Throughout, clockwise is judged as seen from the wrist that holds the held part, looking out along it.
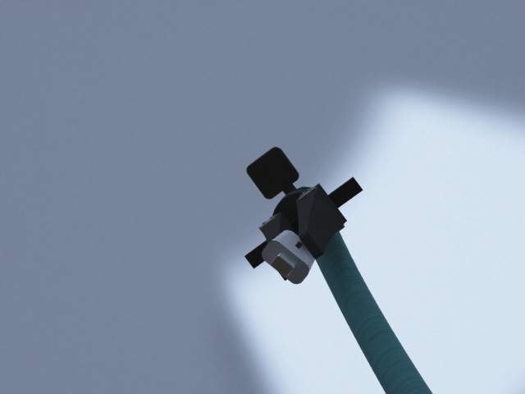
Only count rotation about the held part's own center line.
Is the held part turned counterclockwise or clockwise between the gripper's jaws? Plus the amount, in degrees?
16° clockwise

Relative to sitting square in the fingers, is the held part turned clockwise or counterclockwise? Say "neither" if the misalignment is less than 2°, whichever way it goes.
clockwise
